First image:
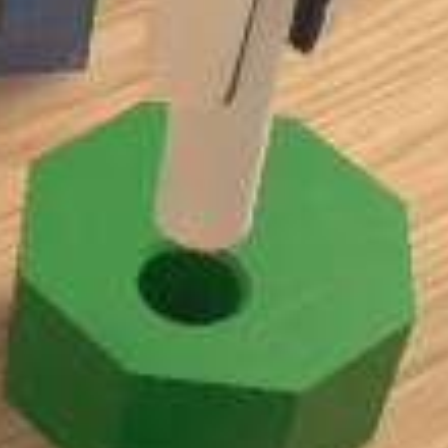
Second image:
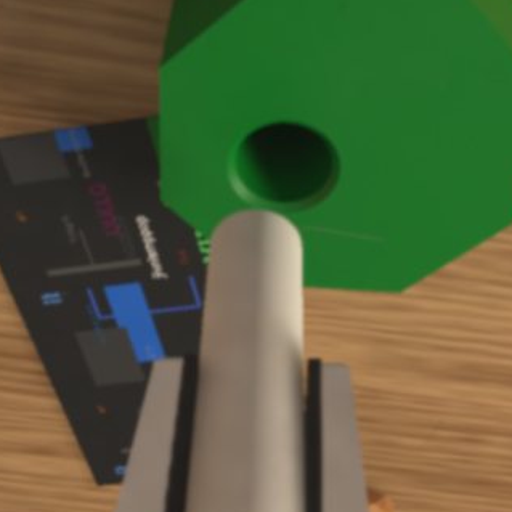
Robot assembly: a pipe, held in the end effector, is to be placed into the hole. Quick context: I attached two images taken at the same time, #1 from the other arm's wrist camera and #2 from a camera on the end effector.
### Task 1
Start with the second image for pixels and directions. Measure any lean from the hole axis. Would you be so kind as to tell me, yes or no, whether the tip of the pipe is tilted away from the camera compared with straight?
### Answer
Yes

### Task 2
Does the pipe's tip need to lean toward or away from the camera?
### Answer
It needs to lean toward the camera.

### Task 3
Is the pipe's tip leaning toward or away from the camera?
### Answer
It's leaning away from the camera.

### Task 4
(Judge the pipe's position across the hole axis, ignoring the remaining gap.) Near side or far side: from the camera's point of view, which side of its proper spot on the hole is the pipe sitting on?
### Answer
Far side

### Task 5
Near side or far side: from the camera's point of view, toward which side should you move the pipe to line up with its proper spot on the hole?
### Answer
Near side

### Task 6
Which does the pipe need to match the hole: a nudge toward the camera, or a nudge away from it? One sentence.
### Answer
It needs a nudge toward the camera.

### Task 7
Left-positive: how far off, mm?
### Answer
4 mm

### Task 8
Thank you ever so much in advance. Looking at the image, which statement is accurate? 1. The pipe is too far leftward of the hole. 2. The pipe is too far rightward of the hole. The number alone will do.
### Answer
1

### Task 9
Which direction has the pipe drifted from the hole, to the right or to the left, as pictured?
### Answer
It has drifted to the left.
